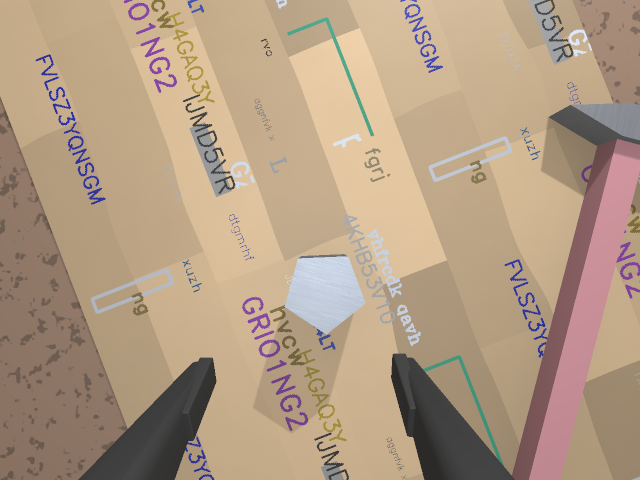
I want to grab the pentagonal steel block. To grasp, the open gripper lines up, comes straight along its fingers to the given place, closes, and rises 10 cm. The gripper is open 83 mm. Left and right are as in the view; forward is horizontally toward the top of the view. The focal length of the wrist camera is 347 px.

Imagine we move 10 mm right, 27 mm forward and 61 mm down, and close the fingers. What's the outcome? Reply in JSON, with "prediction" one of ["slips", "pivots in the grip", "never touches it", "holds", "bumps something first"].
{"prediction": "holds"}
